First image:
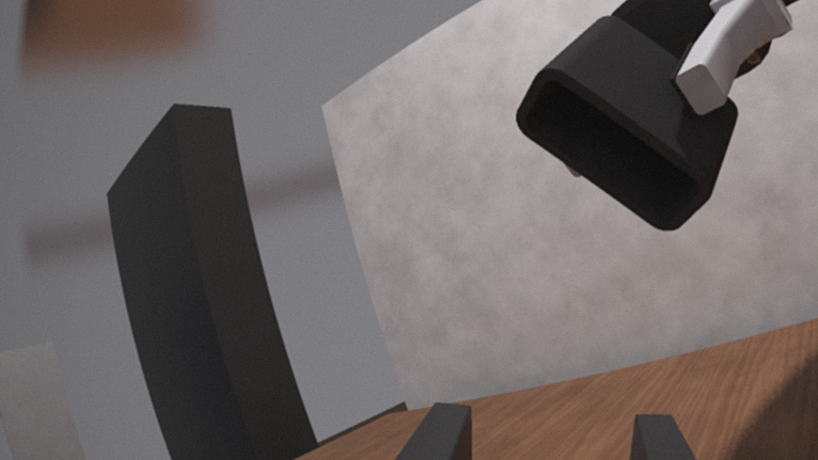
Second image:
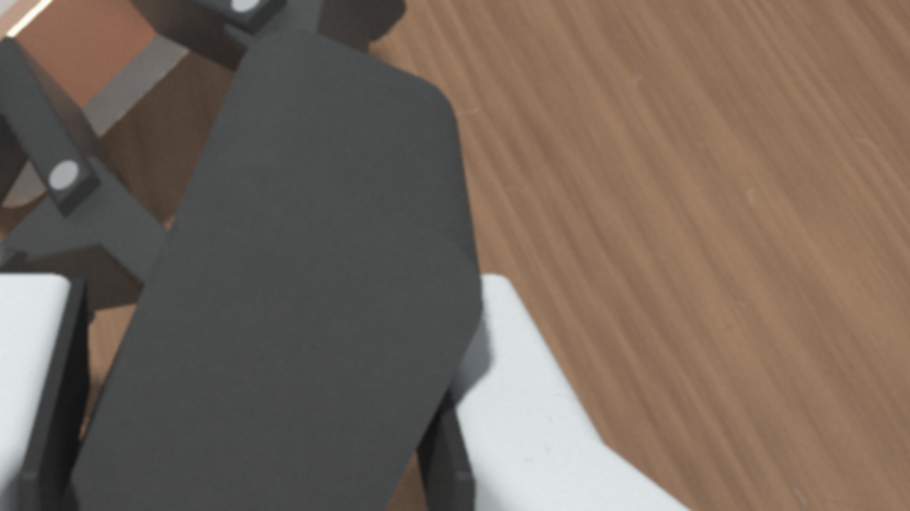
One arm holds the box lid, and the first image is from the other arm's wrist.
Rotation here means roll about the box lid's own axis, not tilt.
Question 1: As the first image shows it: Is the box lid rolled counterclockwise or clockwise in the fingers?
counterclockwise
